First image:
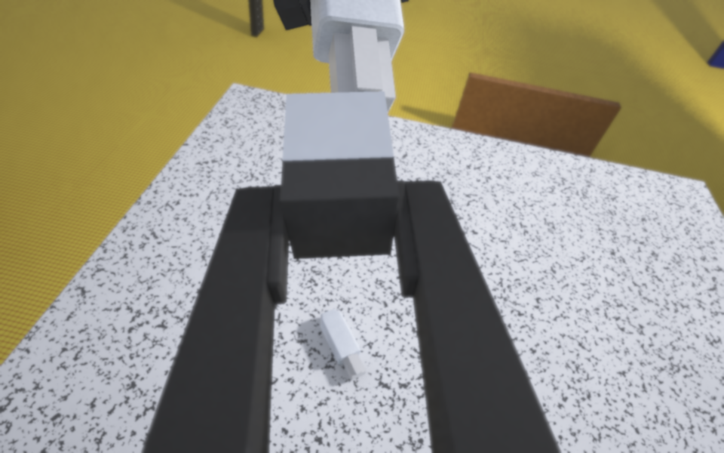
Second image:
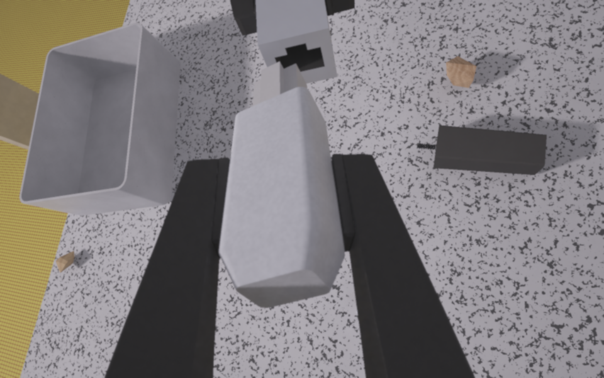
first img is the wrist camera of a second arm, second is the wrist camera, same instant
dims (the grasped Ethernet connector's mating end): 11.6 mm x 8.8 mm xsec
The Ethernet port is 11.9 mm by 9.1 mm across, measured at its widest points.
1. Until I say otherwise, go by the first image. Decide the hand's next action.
Tilt the grasped Ethernet connector's rear end 16 degrees to the far side, pivoting on its leading end. Twist it 11 degrees clockwise, as seen from its rear end. Shift the grasped Ethernet connector 5.5 mm left. Then guide it straight in.
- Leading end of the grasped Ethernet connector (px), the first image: x=363, y=106
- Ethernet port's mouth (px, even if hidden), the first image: x=337, y=128
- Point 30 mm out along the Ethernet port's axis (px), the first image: x=333, y=39
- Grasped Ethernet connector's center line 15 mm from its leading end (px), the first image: x=357, y=46
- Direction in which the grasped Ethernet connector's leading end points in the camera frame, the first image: [0.08, 0.95, -0.31]
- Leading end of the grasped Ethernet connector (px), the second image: x=280, y=83
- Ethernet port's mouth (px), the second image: x=300, y=62
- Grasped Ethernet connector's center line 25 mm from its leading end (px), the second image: x=281, y=150
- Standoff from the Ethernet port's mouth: 5.8 mm
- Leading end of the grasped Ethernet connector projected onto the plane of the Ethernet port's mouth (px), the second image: x=279, y=65
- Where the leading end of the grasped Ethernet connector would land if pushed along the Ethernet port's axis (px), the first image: x=365, y=126
